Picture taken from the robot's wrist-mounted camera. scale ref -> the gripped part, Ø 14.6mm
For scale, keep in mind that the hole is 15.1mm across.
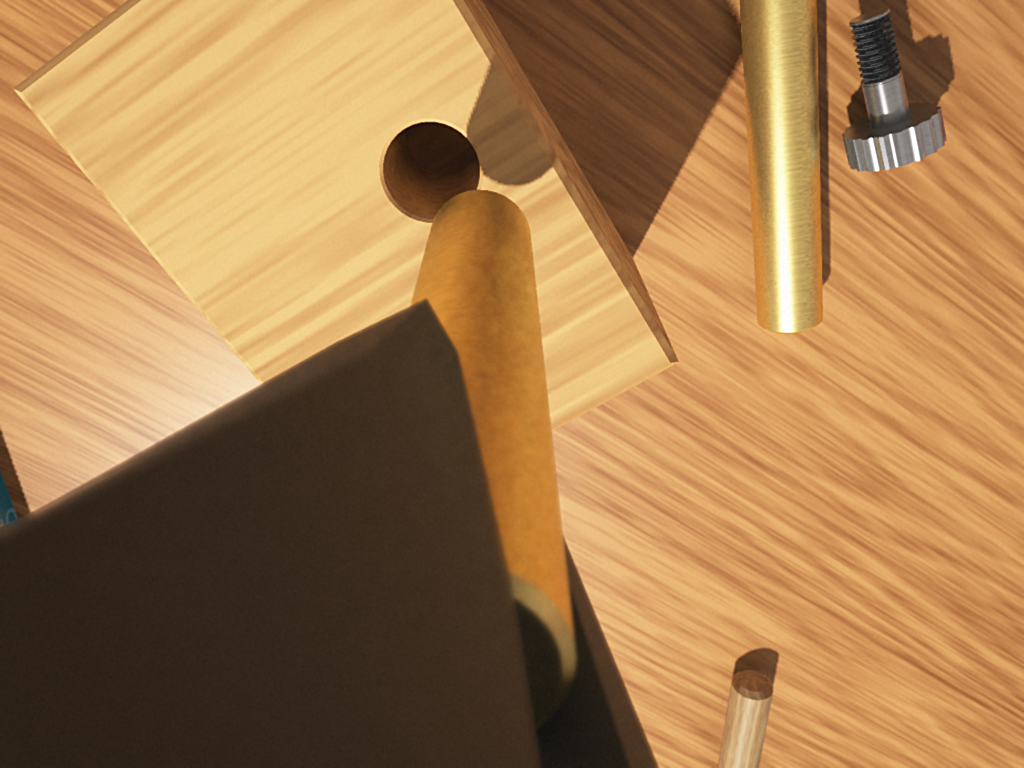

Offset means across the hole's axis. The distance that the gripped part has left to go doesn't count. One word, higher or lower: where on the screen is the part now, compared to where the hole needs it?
lower
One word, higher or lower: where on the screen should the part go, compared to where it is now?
higher
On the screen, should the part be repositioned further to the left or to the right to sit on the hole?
It should be repositioned further to the left.
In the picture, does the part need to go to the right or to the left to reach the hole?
It needs to go to the left.
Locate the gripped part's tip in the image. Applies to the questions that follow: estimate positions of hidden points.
(480,238)
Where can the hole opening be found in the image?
(431,172)
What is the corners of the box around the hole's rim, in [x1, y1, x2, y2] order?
[382, 122, 479, 219]
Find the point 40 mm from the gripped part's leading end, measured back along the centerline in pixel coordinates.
(472,348)
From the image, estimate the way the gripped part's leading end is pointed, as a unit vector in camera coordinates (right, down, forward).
[-0.01, -0.43, 0.90]
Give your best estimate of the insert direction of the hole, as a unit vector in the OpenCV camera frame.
[-0.01, -0.44, 0.90]
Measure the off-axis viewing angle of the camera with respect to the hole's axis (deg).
13°
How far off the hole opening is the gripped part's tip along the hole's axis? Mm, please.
Can't tell exactly from nearly end-on: about 5 to 20 mm. A side view would help.
